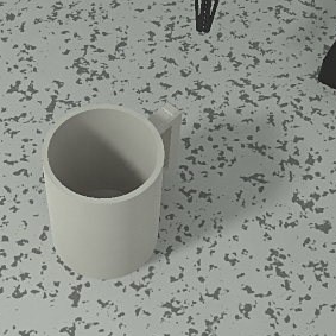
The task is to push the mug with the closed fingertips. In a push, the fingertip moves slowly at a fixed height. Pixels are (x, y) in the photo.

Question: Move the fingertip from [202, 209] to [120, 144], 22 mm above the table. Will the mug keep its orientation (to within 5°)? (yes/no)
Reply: no
